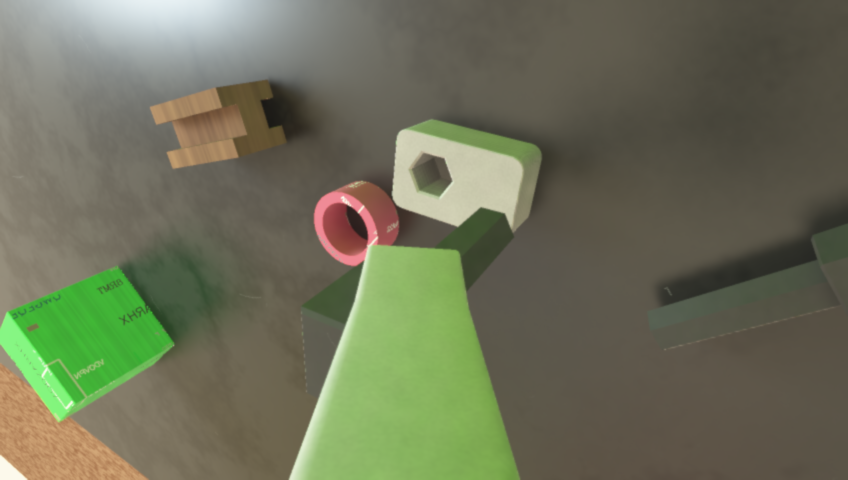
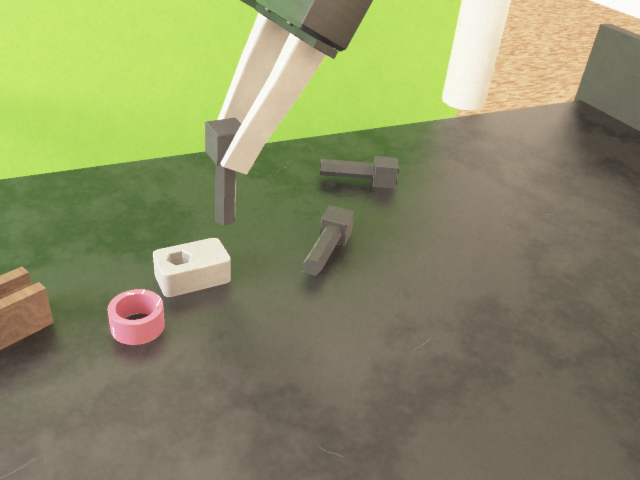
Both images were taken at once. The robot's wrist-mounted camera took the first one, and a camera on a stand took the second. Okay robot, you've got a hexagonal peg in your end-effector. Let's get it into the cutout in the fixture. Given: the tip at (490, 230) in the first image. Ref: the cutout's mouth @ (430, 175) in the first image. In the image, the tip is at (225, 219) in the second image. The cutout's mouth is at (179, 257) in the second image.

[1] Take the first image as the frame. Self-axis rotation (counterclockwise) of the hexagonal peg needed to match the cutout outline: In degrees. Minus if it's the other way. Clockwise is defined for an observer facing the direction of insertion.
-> -2
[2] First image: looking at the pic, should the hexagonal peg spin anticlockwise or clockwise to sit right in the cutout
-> clockwise
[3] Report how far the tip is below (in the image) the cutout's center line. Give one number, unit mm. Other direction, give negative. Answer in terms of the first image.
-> 6
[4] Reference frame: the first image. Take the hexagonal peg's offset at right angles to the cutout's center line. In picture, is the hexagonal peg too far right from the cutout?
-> Yes
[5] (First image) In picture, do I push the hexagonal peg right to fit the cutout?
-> No
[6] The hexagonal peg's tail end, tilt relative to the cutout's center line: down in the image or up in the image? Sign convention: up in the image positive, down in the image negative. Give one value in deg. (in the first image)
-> -1
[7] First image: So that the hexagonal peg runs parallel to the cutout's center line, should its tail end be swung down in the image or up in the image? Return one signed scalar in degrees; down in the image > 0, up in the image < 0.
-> -1
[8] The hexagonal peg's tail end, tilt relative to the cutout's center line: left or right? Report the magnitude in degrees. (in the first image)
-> right, 1°
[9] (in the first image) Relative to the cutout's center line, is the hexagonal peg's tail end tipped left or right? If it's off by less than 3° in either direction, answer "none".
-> none
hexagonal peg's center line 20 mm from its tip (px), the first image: (466, 253)
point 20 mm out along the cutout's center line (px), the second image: (177, 237)
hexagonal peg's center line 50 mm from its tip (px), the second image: (226, 166)
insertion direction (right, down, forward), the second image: [-0.08, 0.81, 0.58]
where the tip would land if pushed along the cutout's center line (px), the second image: (225, 247)
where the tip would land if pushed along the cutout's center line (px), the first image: (518, 204)
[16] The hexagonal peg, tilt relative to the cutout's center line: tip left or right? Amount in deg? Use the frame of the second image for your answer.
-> left, 1°
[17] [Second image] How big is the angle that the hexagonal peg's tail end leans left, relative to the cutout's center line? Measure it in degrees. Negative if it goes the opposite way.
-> -1
